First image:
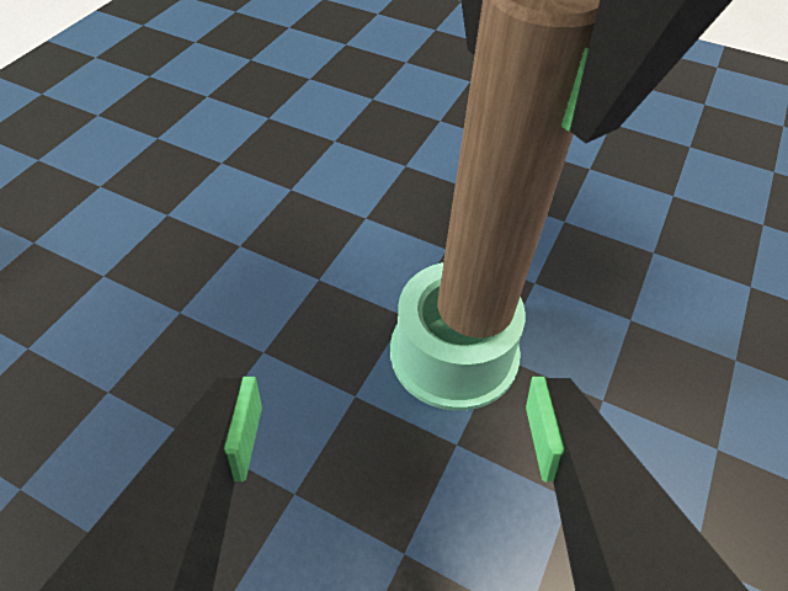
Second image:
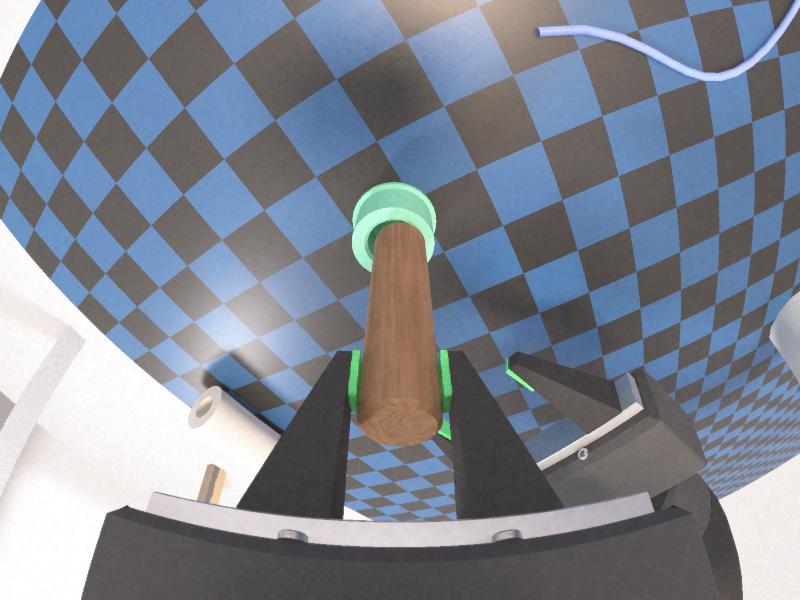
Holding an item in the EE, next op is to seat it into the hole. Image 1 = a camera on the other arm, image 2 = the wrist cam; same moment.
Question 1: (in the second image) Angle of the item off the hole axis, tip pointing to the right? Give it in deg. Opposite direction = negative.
-1
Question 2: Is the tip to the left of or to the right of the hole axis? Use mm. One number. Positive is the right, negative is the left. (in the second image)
2.8
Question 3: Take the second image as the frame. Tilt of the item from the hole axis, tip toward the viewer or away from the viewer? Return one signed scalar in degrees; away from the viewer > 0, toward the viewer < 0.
1
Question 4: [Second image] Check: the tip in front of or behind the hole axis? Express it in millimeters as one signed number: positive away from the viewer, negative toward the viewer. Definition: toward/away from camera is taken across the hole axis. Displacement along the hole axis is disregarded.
-2.2
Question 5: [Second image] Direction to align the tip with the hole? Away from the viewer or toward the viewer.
Away
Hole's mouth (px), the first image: (461, 309)
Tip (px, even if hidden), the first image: (475, 308)
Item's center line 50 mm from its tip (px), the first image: (510, 160)
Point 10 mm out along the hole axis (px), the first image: (465, 286)
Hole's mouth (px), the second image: (393, 244)
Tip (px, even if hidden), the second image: (399, 243)
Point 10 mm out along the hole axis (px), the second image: (392, 258)
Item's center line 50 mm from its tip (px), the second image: (399, 328)
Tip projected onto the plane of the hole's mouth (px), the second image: (400, 240)
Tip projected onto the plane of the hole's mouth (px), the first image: (474, 313)
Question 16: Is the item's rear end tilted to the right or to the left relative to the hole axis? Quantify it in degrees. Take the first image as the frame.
Right, 1 degree
